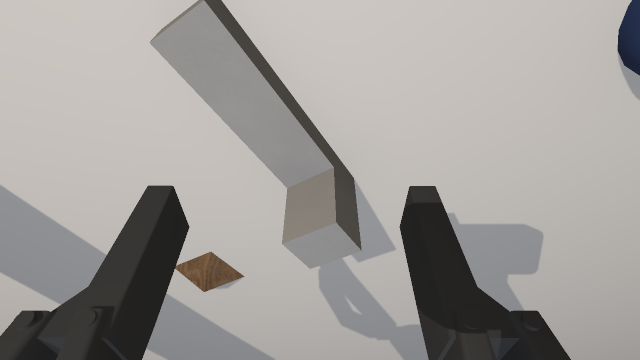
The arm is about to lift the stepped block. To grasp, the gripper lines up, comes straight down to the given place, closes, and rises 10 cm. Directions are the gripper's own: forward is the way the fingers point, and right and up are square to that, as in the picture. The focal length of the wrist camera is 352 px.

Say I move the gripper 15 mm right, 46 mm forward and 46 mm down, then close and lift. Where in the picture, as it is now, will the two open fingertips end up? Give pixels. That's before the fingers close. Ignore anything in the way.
(254, 203) and (402, 203)

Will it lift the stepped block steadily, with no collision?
Yes.
